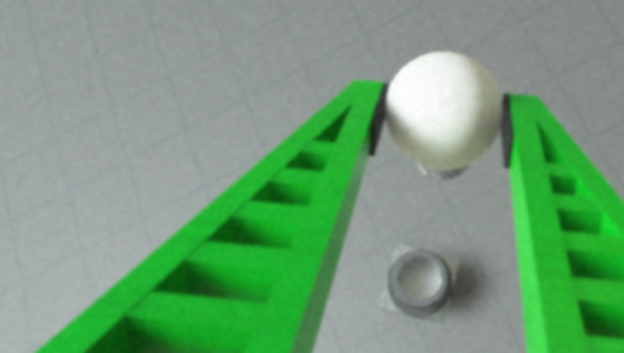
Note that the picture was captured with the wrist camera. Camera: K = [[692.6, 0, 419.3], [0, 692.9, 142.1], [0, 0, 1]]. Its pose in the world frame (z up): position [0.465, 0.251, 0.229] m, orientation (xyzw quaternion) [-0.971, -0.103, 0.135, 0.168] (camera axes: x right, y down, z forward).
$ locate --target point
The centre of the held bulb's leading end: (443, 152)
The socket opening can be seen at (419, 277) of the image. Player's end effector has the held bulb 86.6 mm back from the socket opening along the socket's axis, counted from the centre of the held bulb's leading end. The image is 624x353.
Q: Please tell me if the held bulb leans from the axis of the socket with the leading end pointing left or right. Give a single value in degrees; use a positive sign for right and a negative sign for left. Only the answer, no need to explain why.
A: 1
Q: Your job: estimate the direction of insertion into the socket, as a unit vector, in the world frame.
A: [-0.23, 0.00, -0.97]
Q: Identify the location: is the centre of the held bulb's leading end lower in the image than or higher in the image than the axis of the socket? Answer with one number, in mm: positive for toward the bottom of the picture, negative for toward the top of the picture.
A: -14.3
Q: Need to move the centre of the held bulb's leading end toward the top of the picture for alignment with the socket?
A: no
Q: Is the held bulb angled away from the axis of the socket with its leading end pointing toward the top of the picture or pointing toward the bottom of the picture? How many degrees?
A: up, 1 deg
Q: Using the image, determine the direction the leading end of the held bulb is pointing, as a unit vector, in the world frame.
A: [-0.21, 0.03, -0.98]
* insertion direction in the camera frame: [0.00, 0.31, 0.95]
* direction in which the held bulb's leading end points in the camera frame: [0.03, 0.29, 0.96]
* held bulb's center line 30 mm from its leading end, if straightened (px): (449, 96)
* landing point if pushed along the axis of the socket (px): (434, 232)
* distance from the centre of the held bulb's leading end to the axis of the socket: 15.0 mm
